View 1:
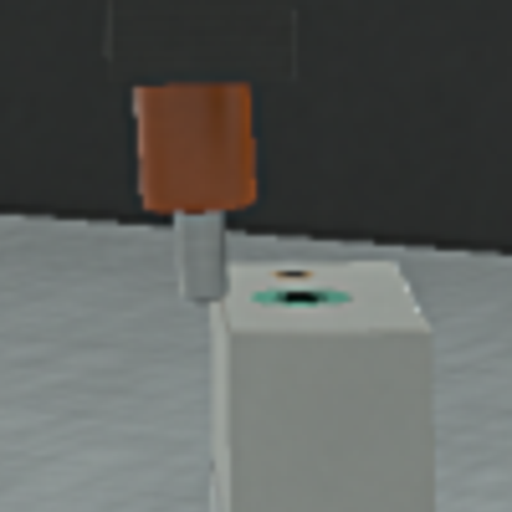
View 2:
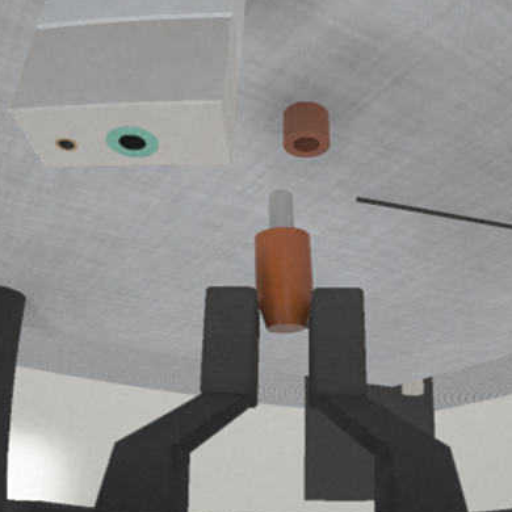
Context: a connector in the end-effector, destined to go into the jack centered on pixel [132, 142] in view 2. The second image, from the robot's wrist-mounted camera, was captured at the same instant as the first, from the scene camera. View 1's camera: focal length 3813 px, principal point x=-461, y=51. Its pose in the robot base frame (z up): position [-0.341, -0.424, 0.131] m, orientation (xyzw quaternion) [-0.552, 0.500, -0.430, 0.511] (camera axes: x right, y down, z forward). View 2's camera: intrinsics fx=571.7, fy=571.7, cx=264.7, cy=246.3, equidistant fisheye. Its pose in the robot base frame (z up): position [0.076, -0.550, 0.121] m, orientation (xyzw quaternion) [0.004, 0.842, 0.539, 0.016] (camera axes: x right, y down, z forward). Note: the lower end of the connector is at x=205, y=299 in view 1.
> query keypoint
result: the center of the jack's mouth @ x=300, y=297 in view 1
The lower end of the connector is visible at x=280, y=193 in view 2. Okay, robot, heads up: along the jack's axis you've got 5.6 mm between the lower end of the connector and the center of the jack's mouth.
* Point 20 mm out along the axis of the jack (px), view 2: x=119, y=224
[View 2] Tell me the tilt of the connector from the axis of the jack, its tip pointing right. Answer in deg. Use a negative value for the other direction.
-3
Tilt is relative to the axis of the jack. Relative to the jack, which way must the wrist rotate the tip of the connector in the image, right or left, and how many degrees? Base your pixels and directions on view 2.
Right, 3 degrees
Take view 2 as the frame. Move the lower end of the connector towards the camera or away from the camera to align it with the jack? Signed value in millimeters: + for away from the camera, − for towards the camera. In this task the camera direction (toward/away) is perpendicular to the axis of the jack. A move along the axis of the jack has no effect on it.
-7.1
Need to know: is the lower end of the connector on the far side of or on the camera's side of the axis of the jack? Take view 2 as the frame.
Far side
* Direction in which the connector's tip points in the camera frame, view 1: [0.09, 0.98, 0.15]
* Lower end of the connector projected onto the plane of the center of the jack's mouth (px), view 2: x=280, y=172
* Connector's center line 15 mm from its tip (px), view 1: x=196, y=165
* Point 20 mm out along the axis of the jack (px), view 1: x=298, y=129
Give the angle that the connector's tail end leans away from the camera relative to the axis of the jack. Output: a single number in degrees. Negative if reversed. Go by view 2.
2
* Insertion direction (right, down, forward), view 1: [0.04, 0.99, 0.11]
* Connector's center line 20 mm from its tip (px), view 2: x=283, y=277
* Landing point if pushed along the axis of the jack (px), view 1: x=206, y=350
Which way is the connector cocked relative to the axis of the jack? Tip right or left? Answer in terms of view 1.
Right
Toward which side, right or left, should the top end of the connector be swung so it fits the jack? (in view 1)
right
